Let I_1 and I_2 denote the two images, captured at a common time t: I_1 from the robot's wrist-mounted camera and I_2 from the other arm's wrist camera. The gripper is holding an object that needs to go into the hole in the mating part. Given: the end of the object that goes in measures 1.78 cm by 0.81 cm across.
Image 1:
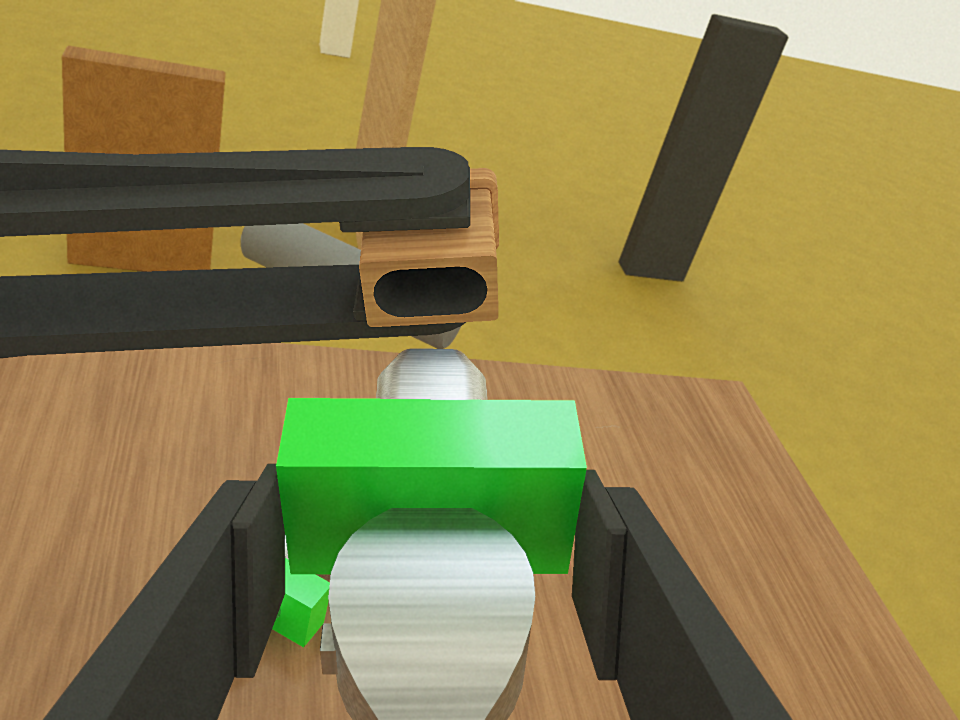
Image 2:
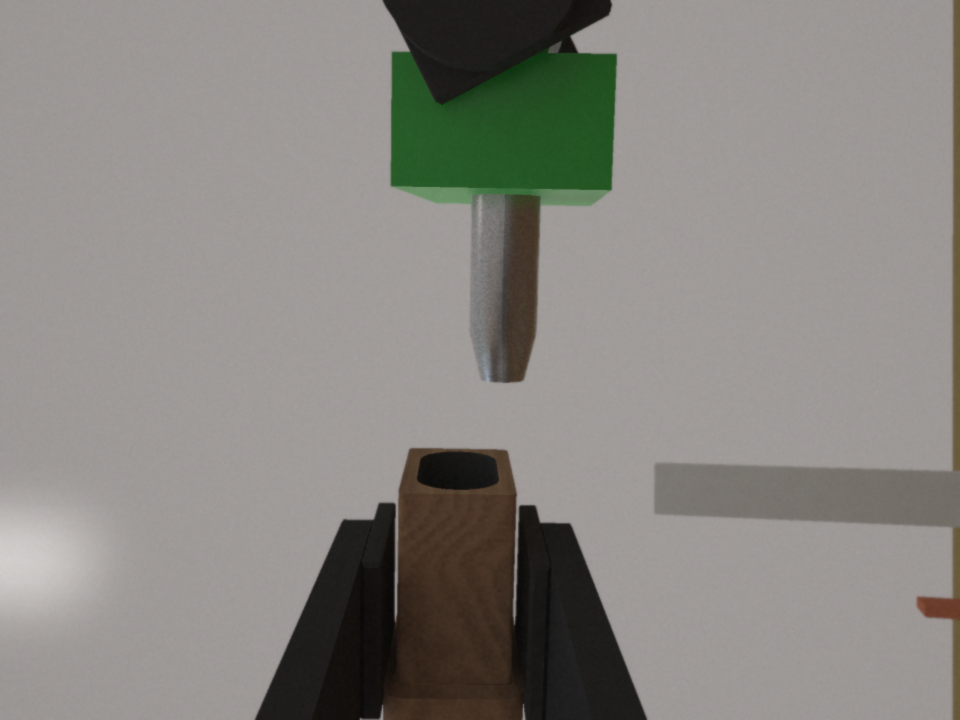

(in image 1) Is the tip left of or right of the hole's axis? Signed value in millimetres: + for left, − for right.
-0.2

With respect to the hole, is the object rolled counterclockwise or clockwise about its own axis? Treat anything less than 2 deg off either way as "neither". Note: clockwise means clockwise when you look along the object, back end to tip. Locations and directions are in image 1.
Clockwise

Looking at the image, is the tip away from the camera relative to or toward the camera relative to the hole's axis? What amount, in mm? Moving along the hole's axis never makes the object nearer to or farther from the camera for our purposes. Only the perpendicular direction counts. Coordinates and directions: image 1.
Away, 5.4 mm

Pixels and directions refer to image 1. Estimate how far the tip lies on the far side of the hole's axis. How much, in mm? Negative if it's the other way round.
5.4

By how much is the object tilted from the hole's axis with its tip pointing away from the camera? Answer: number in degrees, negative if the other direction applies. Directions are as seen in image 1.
0

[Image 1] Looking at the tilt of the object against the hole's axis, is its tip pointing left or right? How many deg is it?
0 deg
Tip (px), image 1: (431, 361)
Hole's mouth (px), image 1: (430, 292)
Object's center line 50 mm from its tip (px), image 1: (431, 614)
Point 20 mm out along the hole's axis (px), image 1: (430, 366)
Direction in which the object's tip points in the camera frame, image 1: [-0.04, -0.64, 0.77]
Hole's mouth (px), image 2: (458, 469)
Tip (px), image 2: (503, 375)
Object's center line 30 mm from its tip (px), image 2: (509, 131)
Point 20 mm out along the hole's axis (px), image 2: (461, 312)
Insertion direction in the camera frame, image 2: [-0.02, 0.99, 0.13]
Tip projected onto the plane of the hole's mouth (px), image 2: (500, 470)
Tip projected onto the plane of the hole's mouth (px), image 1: (431, 317)
